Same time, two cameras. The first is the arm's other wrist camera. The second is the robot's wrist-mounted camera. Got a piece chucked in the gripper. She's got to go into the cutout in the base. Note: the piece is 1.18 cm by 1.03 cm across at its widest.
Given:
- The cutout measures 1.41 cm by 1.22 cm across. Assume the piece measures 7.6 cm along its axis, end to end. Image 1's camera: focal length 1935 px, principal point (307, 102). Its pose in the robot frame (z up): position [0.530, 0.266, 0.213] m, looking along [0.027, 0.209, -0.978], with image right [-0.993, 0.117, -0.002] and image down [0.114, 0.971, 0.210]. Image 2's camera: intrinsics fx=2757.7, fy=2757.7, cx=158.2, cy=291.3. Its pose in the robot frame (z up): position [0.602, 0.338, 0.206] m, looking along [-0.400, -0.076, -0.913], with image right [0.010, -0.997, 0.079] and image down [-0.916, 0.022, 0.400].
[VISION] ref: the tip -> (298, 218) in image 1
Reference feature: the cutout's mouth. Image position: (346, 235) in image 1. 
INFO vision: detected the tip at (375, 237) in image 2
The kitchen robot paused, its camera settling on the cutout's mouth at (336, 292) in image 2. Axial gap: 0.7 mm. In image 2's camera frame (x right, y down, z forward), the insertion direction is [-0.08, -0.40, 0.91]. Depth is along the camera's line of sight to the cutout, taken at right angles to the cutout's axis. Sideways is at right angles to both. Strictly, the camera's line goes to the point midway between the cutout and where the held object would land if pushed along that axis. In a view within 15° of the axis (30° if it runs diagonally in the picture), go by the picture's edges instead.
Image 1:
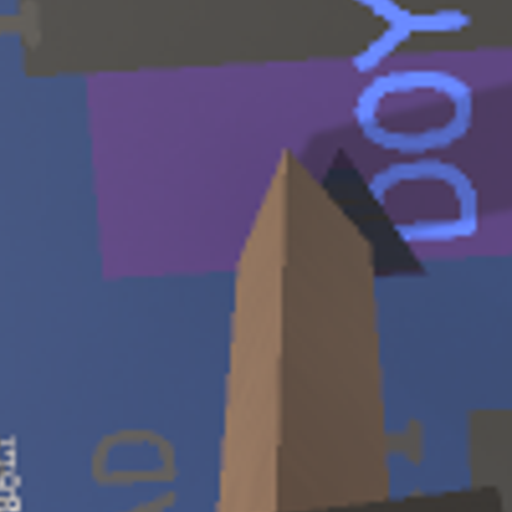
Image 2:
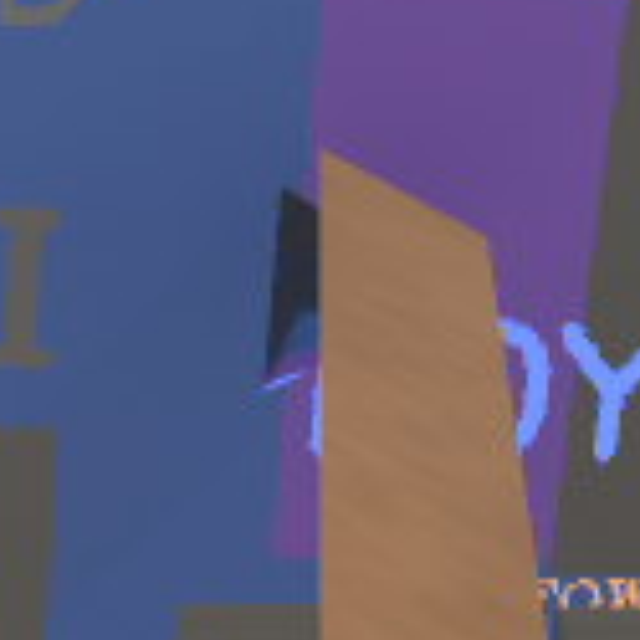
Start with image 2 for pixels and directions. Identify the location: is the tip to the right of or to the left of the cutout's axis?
right
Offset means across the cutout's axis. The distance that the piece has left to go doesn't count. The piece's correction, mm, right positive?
-3.5 mm
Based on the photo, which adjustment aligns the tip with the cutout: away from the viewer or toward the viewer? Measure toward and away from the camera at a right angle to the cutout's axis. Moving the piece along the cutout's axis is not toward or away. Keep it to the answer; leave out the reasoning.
away
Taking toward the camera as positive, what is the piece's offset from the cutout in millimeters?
2.9 mm
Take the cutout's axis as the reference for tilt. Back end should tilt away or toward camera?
away
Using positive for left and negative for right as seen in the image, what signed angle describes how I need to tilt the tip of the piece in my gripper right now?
7°
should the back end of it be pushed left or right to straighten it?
right
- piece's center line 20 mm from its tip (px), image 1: (297, 320)
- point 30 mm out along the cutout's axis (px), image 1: (353, 350)
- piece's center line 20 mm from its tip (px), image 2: (382, 371)
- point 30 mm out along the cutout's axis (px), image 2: (414, 520)
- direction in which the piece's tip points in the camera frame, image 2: [0.05, -0.39, 0.92]
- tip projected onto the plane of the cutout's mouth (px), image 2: (373, 233)
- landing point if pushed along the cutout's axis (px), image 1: (298, 216)
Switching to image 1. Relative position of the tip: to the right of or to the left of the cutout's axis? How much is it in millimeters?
4.2 mm left
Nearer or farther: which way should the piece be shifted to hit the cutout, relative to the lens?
Farther
